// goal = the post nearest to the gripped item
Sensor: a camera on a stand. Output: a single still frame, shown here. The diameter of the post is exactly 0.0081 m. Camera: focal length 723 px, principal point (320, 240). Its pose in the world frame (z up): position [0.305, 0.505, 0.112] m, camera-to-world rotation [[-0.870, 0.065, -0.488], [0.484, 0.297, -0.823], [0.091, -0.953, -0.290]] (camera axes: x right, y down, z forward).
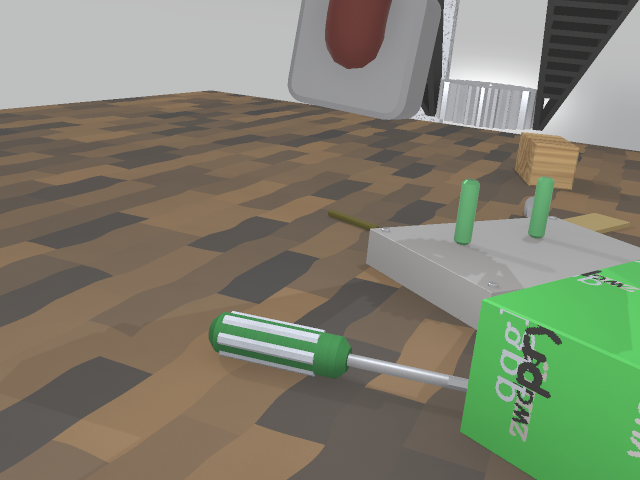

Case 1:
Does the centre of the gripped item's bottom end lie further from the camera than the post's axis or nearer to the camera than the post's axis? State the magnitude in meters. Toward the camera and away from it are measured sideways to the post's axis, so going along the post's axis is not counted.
Hard to tell from this view: probably between 0.009 m nearer and 0.002 m further. A closer look or another angle would help.

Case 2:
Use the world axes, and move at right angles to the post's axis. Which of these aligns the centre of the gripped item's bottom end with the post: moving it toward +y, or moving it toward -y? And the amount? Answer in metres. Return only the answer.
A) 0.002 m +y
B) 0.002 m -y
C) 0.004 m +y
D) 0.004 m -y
B

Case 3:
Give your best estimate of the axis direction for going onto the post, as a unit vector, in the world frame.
[0.00, 0.00, -1.00]

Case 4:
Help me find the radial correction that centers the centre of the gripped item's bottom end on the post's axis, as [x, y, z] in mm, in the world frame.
[0.4, -1.6, 0.0]

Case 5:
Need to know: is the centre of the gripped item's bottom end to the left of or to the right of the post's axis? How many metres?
0.001 m right

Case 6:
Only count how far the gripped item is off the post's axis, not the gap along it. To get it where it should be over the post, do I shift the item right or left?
left

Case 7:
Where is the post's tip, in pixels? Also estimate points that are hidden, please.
(471, 179)

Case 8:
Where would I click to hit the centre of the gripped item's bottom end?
(483, 121)

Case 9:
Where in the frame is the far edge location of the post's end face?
(471, 178)

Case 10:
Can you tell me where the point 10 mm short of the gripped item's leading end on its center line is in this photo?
(487, 99)

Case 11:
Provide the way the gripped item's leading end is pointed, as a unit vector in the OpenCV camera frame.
[-0.09, 0.95, 0.29]

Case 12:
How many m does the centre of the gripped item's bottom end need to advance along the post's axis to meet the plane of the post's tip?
0.027 m

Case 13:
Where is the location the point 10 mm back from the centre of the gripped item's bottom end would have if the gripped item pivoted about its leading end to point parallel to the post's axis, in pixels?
(487, 99)

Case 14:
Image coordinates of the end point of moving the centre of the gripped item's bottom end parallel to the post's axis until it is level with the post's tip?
(474, 180)
